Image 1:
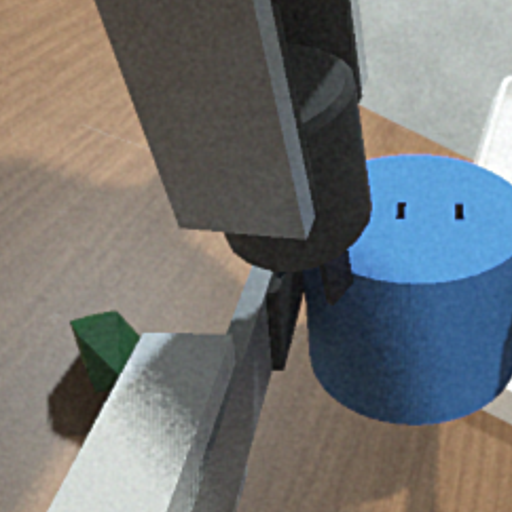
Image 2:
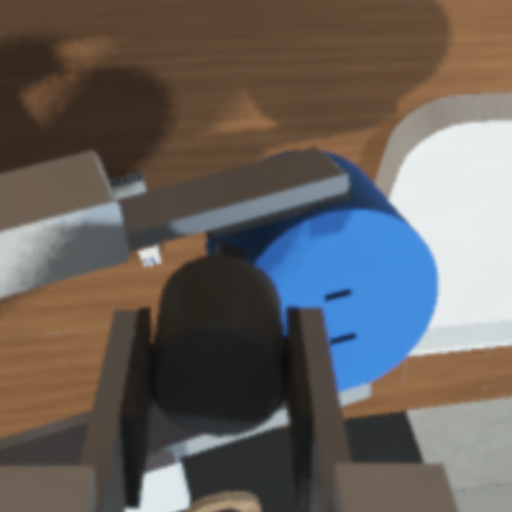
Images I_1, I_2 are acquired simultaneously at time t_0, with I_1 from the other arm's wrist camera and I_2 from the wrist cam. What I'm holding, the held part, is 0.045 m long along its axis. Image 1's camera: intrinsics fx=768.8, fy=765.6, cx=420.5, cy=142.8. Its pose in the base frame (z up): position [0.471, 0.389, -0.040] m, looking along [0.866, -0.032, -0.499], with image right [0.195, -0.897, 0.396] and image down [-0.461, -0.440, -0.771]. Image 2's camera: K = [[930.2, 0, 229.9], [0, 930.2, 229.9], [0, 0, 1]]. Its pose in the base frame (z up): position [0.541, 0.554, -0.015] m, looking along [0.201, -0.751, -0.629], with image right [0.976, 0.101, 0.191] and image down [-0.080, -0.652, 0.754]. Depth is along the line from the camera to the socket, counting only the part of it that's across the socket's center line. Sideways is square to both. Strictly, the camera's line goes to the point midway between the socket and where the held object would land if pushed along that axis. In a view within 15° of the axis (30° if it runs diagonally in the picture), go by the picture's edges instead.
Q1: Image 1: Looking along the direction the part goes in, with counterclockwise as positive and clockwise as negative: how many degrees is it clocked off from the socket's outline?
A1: -31.6°
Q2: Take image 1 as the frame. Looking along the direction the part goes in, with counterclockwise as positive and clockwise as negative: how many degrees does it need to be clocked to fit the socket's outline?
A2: 31.6°
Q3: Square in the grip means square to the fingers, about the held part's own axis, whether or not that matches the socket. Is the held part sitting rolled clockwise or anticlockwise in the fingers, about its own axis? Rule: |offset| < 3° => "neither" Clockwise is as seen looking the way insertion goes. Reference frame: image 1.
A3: clockwise
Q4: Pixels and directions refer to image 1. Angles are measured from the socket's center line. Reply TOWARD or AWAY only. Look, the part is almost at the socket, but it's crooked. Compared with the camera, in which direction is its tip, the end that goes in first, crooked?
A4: AWAY
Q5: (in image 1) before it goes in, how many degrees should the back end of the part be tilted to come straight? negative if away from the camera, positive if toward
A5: -11.6°
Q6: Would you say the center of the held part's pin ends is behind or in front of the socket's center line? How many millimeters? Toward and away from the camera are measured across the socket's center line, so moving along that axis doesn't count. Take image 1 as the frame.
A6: in front, 25 mm
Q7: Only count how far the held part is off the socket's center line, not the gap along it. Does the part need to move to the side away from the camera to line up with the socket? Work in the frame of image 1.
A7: Yes
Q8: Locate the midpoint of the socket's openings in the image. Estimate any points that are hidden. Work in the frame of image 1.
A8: (430, 211)
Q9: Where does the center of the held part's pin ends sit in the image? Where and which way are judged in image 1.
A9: (313, 280)
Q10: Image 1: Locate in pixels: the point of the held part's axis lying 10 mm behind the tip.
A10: (305, 244)
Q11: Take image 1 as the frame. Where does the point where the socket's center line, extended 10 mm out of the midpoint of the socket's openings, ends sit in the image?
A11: (430, 171)
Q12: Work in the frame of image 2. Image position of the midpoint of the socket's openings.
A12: (340, 317)
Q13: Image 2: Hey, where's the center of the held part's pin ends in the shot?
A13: (220, 270)
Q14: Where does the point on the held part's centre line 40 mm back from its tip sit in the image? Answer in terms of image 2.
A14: (219, 369)
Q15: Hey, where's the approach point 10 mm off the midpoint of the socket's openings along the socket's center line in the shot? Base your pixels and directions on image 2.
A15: (354, 339)
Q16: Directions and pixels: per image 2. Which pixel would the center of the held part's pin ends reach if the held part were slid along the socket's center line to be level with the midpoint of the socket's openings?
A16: (219, 267)
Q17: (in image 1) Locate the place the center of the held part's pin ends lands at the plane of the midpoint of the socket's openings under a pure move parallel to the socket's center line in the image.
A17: (314, 286)
